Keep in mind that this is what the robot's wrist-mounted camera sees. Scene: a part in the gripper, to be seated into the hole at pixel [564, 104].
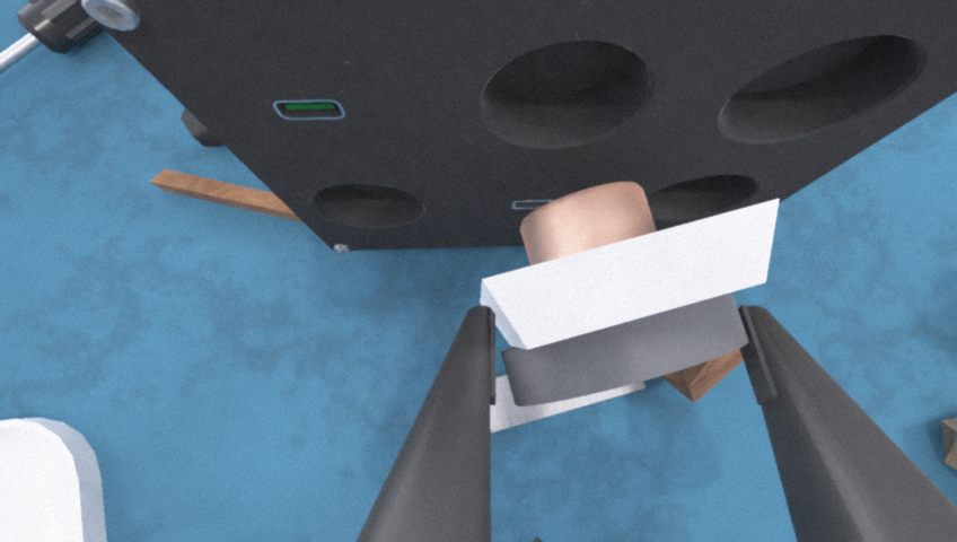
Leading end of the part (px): (578, 206)
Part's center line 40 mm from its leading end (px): (628, 365)
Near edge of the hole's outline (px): (558, 46)
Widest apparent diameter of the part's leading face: 122 px
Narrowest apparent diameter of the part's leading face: 25 px
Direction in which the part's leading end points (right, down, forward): [-0.27, -0.96, 0.13]
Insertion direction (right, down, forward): [-0.03, -0.97, 0.24]
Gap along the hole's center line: 0.015 m
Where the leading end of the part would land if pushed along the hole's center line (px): (573, 151)
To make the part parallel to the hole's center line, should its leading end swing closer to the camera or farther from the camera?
Farther
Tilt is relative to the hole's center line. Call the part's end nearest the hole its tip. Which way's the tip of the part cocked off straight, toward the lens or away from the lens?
Toward
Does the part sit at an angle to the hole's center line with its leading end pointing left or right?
Left
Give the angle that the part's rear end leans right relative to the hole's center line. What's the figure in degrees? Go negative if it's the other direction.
12
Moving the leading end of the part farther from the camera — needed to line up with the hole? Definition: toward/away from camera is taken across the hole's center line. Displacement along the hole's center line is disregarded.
No
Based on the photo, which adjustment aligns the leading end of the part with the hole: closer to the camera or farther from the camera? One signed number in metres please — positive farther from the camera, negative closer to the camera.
-0.021
